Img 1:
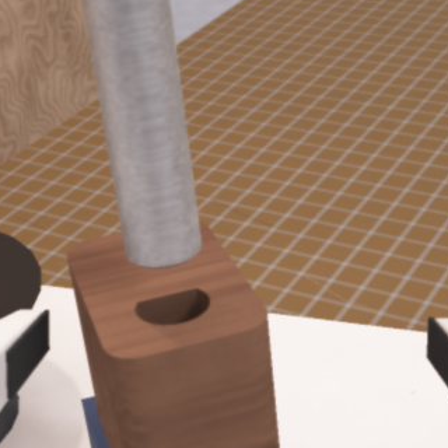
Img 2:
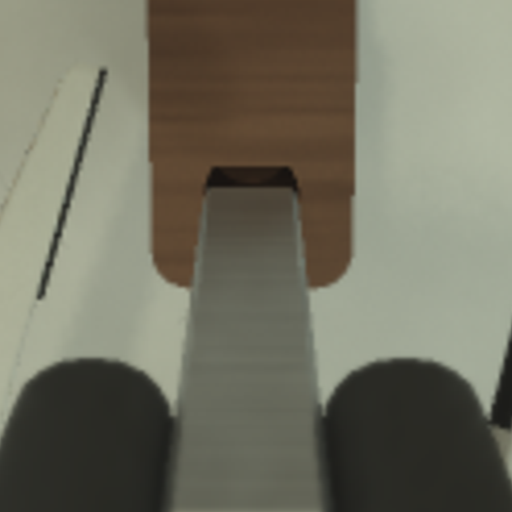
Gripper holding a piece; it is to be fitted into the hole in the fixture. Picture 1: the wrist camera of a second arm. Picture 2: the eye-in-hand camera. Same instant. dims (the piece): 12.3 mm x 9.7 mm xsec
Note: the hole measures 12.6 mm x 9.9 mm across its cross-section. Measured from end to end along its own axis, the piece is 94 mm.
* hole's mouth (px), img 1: (172,305)
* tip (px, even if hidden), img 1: (164,251)
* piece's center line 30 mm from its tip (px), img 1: (136,70)
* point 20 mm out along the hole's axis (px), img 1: (156,195)
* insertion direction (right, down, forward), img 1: [0.11, 0.85, 0.52]
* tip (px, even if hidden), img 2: (250,212)
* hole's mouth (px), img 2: (251,193)
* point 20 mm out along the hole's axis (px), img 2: (251,233)
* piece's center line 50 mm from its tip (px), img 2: (249,345)
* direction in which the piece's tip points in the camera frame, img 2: [0.00, -0.26, 0.97]
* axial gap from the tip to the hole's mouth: 10.0 mm
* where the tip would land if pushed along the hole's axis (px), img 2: (250,193)
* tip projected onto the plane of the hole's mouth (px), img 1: (171,305)
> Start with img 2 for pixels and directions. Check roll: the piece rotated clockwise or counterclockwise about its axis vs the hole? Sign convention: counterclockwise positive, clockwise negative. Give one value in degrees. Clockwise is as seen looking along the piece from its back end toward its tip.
0
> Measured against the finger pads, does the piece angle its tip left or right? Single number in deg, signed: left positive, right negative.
0
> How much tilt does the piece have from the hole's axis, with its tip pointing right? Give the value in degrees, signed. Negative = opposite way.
0
